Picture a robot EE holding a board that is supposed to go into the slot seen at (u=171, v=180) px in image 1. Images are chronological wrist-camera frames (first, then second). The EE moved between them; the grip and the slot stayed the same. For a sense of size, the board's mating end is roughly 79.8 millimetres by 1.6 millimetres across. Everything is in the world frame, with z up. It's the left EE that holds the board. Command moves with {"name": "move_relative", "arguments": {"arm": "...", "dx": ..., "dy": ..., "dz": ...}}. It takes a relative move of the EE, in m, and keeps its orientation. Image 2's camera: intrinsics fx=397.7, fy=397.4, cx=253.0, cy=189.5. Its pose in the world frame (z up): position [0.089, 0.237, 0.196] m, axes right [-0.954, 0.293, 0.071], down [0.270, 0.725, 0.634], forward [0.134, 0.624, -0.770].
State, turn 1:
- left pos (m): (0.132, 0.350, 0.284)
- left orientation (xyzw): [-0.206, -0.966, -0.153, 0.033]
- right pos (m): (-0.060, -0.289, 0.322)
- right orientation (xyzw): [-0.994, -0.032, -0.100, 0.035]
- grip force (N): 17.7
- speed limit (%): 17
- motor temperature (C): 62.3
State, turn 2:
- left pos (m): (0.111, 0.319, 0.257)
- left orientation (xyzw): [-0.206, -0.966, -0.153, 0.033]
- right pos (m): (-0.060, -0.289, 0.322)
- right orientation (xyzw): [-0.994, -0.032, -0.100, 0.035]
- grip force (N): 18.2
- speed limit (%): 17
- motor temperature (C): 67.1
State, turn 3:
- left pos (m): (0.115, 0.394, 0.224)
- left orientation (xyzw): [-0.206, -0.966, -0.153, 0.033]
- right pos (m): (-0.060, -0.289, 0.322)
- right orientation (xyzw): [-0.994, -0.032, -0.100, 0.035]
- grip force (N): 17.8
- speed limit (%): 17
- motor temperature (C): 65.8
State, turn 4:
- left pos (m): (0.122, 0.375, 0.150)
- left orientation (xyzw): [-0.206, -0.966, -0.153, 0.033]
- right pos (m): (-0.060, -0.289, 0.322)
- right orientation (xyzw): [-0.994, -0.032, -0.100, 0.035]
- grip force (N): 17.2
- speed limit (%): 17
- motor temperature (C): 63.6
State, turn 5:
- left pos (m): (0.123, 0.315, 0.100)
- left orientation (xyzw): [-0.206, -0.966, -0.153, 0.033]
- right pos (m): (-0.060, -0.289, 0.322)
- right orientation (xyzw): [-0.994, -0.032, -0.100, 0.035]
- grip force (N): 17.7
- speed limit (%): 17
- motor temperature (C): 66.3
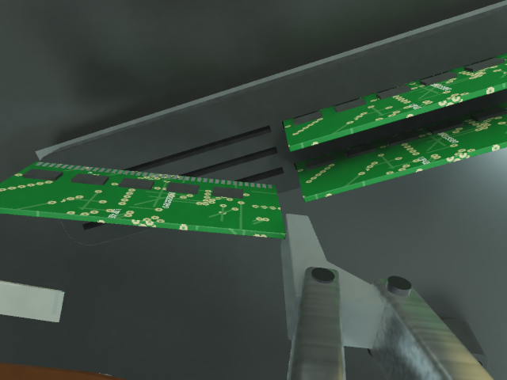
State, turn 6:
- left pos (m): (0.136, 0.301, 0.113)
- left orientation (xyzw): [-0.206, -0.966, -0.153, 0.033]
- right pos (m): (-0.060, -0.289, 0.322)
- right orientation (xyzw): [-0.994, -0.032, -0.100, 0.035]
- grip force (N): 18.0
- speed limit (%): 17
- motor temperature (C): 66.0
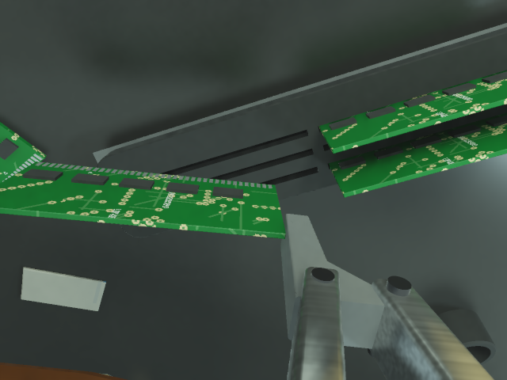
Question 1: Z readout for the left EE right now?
0.113 m
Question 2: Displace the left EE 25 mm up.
{"name": "move_relative", "arguments": {"arm": "left", "dx": 0.000, "dy": 0.000, "dz": 0.025}}
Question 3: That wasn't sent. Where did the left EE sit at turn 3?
(0.115, 0.394, 0.224)
